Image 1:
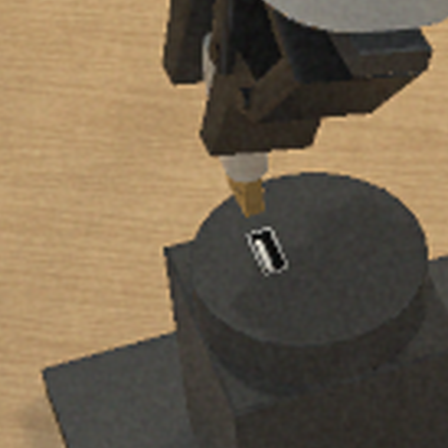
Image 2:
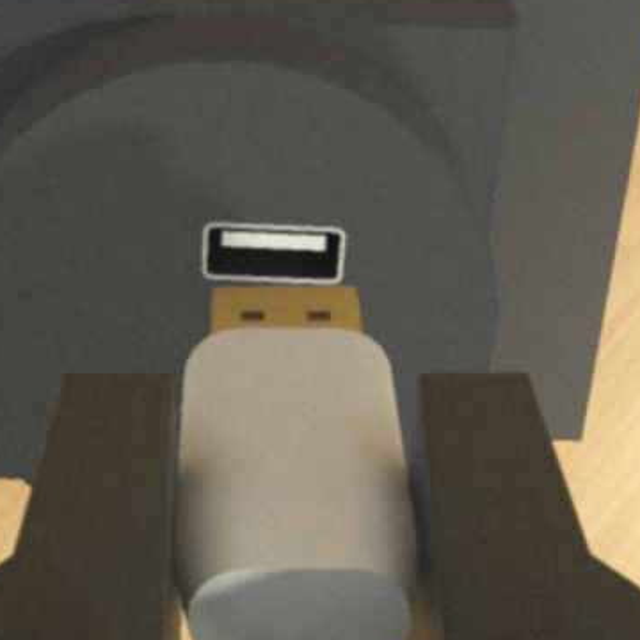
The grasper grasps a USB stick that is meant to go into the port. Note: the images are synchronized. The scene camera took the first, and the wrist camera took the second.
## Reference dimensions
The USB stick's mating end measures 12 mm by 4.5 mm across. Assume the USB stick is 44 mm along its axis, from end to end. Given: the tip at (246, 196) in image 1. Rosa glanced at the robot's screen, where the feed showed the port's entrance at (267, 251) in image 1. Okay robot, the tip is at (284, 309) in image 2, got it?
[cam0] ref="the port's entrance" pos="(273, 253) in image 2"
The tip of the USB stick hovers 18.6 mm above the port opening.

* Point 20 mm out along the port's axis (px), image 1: (261, 189)
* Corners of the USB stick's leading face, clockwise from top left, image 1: (226, 182), (246, 175), (265, 211), (246, 218)
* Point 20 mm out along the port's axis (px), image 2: (277, 354)
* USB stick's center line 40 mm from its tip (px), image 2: (297, 587)
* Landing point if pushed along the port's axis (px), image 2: (279, 219)
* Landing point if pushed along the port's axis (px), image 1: (252, 254)
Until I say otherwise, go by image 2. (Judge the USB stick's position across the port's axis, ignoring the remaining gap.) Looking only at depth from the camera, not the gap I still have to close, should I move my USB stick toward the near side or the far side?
Toward the far side.
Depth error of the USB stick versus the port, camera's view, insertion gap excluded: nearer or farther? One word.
nearer
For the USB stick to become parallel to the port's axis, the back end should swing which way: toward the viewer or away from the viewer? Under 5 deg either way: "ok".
ok
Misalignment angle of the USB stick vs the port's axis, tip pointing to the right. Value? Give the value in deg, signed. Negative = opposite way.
0.1
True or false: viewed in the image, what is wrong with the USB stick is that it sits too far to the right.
True
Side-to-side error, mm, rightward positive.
0.7 mm
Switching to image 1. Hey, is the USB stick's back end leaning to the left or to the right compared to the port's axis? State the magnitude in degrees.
Left, 0.4 deg
